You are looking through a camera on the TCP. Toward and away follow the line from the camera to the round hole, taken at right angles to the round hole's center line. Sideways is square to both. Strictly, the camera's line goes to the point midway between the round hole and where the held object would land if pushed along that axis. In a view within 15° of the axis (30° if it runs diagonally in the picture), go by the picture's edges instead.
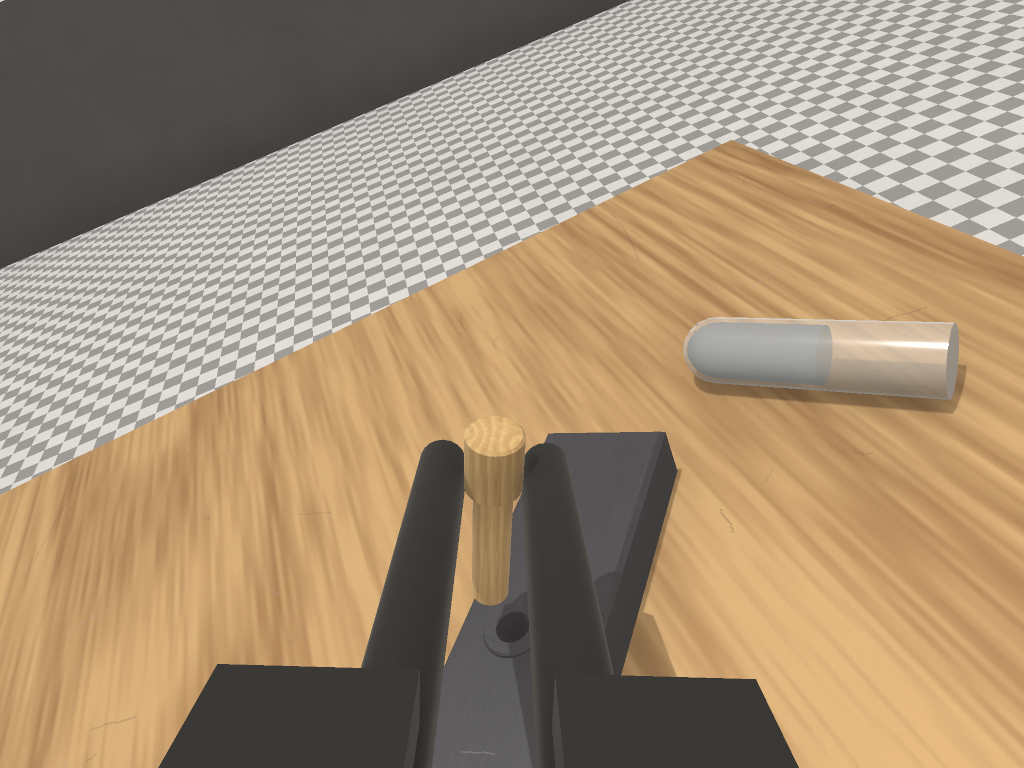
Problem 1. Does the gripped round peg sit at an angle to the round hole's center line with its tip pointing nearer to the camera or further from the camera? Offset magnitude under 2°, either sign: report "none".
further

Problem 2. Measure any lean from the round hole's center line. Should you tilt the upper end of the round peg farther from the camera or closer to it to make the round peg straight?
farther

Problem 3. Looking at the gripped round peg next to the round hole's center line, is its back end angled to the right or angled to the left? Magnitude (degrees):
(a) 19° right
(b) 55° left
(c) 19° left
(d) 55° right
a

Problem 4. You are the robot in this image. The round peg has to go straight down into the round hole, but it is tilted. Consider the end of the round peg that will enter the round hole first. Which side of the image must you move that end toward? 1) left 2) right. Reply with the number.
2

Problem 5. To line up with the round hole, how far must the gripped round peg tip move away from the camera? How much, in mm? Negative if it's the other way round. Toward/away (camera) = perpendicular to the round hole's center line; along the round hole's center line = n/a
-2

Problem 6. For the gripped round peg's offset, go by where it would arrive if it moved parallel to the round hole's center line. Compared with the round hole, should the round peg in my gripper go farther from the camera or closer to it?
It should go closer to the camera.

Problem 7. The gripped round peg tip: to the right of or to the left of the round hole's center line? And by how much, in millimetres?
1 mm left

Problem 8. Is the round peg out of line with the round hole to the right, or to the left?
left

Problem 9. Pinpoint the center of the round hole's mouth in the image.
(512, 626)

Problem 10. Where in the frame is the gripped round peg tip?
(490, 592)

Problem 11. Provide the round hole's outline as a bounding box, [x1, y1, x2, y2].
[495, 611, 530, 642]

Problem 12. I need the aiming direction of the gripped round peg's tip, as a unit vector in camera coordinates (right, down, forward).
[-0.03, 0.80, 0.60]

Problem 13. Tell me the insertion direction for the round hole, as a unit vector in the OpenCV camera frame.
[0.33, 0.77, 0.55]

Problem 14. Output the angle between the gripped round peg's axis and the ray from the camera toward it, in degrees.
39

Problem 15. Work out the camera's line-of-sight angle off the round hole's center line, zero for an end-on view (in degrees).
42

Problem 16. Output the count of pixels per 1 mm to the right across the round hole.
5.0

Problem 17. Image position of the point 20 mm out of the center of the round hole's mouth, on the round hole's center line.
(478, 563)

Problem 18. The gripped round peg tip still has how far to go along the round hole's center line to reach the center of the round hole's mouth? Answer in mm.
10 mm

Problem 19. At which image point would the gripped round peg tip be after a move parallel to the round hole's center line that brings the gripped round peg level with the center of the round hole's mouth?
(506, 623)

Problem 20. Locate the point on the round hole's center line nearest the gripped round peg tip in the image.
(496, 595)
